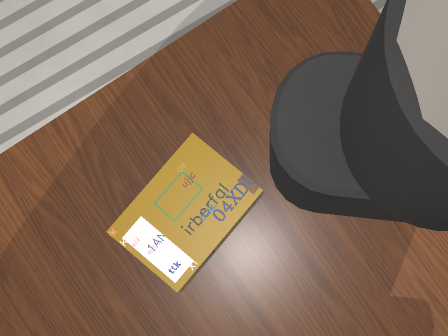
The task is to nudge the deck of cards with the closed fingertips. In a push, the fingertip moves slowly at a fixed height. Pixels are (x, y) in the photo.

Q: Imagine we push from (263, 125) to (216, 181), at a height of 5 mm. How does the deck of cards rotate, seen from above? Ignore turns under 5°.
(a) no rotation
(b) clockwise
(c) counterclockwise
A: a
